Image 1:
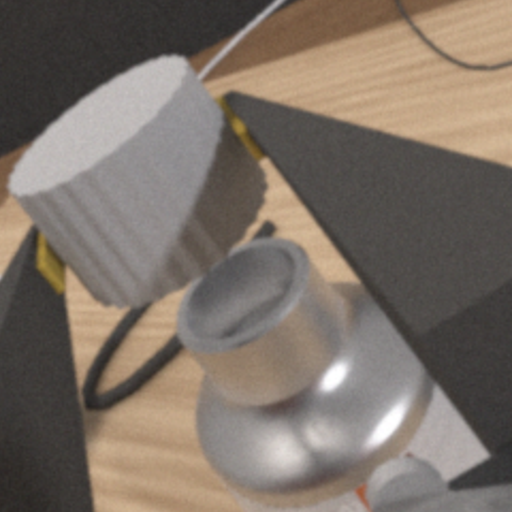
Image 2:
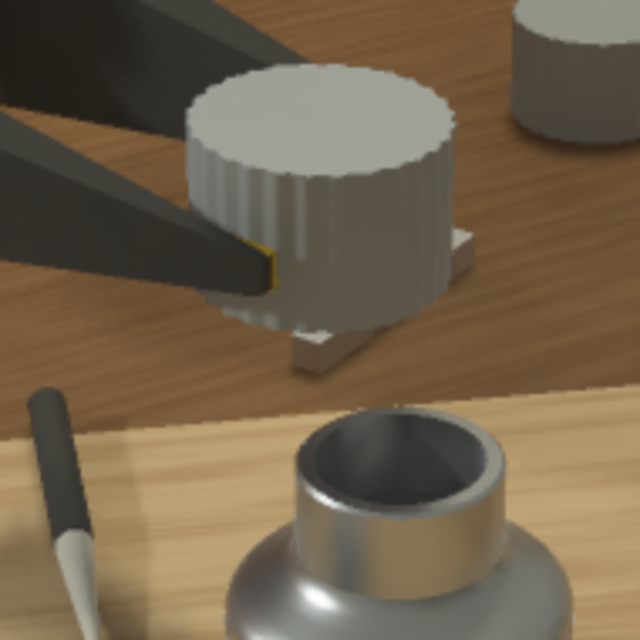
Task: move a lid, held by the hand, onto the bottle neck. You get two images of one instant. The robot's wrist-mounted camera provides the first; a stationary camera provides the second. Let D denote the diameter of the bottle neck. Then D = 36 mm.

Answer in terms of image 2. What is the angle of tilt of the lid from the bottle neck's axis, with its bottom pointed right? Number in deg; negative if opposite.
-1
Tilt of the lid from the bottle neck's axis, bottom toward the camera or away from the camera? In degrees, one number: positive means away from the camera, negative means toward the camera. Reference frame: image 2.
0
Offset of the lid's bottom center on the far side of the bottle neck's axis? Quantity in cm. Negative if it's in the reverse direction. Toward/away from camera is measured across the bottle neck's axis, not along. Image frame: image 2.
+1.14
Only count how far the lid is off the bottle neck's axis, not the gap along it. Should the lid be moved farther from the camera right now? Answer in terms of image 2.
No
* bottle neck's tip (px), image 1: (238, 289)
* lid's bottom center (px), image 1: (175, 228)
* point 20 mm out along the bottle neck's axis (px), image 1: (191, 225)
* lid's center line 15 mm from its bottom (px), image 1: (133, 172)
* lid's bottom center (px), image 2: (321, 270)
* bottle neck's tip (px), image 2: (400, 458)
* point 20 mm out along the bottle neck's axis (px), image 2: (400, 356)
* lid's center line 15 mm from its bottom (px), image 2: (321, 190)
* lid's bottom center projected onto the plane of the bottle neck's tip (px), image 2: (323, 424)
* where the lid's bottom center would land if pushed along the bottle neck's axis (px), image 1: (254, 335)
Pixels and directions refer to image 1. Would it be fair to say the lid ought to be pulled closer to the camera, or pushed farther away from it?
pushed
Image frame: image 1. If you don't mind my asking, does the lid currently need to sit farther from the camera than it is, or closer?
farther
